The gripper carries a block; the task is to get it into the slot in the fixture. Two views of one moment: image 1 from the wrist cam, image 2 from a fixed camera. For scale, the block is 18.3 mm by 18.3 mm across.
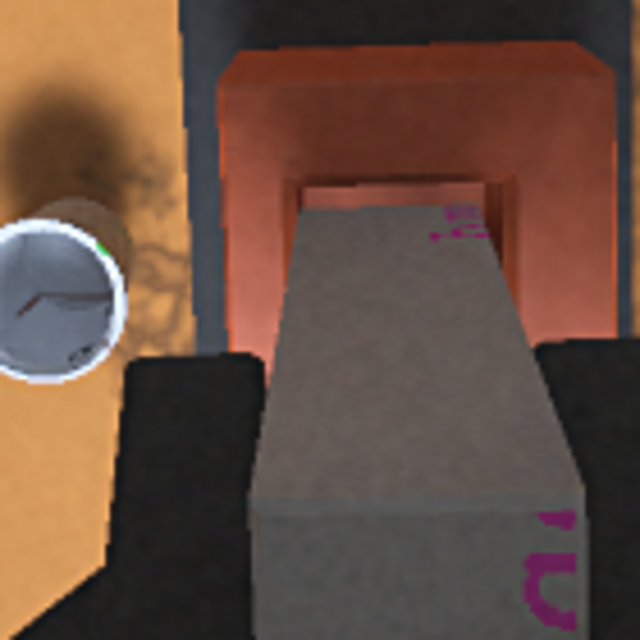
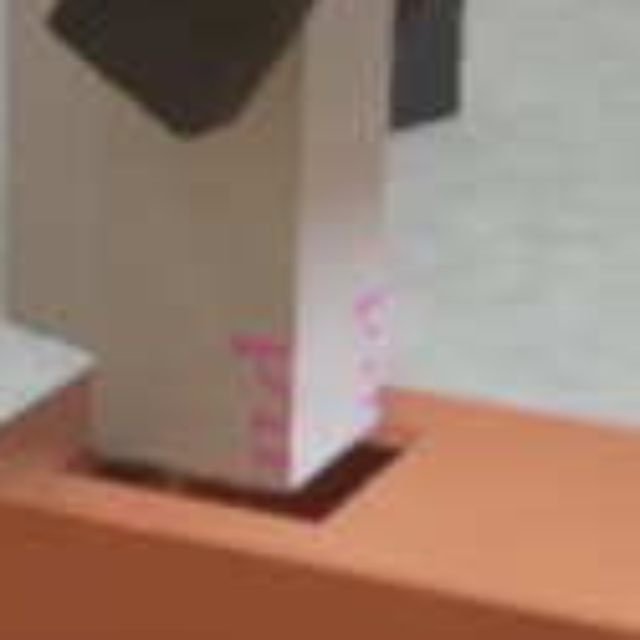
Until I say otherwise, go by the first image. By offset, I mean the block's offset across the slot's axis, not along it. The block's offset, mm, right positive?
-1 mm
